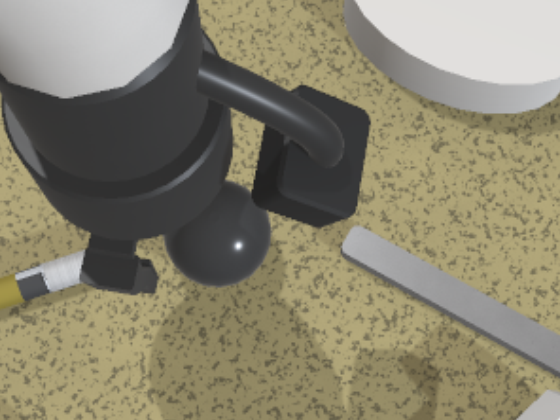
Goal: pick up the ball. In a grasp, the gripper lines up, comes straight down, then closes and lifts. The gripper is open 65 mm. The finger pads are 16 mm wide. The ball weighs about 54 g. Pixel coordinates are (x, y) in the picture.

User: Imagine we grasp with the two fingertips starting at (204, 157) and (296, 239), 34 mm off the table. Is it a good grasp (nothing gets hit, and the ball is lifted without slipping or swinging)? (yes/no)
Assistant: no
